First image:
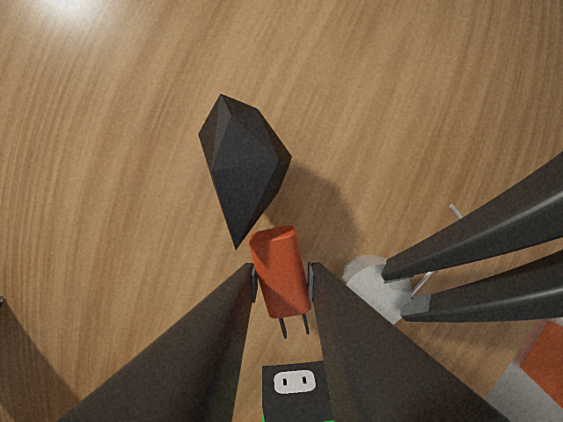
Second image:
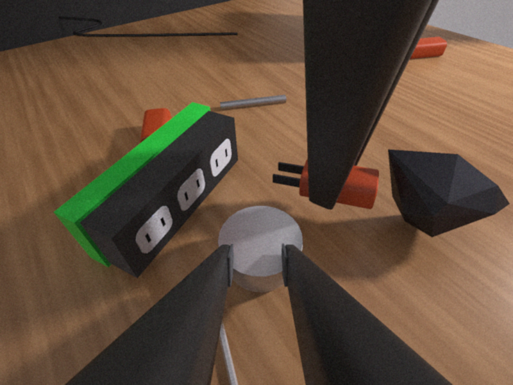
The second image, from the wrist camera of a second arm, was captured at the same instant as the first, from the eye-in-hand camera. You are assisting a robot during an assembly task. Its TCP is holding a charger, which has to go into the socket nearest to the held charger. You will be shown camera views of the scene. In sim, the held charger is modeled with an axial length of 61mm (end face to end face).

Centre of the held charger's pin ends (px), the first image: (296, 333)
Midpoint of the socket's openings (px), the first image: (294, 381)
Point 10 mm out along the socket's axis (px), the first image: (293, 370)
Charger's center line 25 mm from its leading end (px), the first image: (287, 297)
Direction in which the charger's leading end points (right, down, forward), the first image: [0.22, 0.95, 0.24]
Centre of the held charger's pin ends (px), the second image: (275, 172)
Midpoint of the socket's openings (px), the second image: (221, 157)
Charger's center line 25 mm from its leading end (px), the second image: (314, 178)
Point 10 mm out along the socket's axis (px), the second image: (233, 161)
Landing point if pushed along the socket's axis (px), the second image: (218, 153)
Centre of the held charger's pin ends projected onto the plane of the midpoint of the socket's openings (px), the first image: (299, 386)

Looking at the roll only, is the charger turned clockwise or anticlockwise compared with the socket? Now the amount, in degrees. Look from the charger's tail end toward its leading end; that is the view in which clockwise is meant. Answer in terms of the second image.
3° clockwise

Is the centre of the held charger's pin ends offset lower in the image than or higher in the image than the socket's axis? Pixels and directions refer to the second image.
Higher

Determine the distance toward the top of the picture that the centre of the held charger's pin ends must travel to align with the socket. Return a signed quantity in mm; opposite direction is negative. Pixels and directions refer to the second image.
-2

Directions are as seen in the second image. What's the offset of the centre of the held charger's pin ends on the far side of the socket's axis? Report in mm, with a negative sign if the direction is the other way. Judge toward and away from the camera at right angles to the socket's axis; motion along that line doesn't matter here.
-6

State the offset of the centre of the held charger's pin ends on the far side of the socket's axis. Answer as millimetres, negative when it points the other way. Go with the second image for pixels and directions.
-6

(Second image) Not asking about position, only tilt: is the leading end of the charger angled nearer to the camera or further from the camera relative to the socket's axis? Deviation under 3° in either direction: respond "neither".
Nearer

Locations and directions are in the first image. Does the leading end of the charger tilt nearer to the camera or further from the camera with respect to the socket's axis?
Further

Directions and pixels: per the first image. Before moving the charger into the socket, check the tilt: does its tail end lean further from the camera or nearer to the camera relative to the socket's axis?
Nearer
